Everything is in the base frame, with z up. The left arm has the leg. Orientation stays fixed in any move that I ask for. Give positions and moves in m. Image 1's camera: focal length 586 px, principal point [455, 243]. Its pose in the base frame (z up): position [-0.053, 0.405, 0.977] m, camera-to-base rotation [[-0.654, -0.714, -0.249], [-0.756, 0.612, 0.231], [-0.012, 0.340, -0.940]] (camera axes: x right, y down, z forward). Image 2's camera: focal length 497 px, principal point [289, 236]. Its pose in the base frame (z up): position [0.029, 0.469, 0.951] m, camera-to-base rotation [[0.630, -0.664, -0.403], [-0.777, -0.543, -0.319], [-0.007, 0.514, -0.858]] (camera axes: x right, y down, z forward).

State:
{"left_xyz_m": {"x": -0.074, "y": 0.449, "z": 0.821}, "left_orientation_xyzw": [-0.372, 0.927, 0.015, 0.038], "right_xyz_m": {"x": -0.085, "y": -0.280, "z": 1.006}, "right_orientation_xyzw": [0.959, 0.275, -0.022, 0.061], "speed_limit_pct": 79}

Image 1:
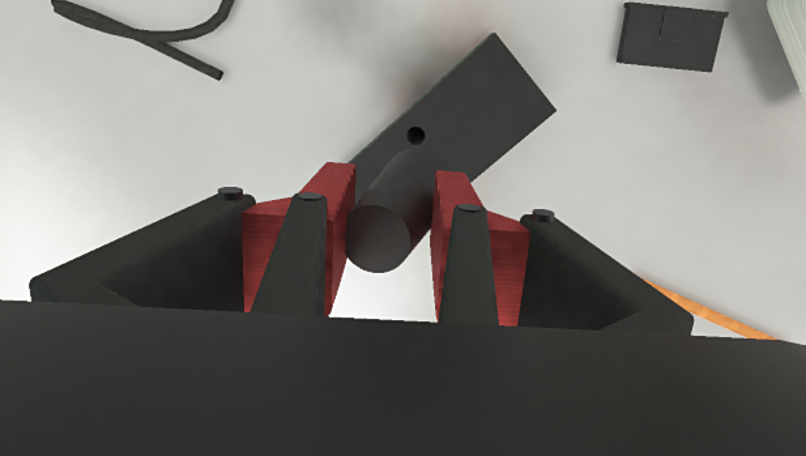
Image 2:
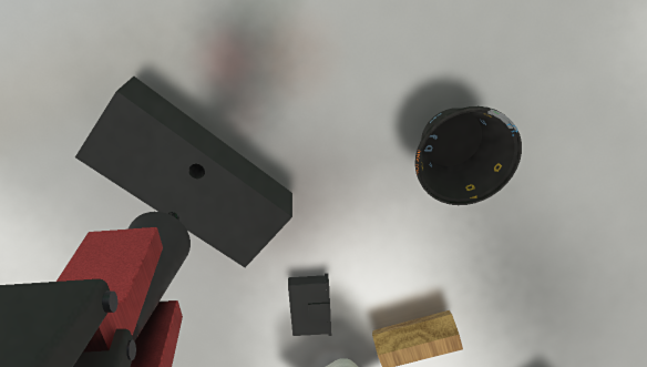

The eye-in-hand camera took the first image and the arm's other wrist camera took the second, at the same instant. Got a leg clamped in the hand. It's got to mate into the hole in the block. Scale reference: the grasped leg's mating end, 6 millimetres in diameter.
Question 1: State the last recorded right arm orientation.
[0.959, 0.275, -0.022, 0.061]

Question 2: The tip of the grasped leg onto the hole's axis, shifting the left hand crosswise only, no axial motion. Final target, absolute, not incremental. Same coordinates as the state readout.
{"x": -0.063, "y": 0.450, "z": 0.821}
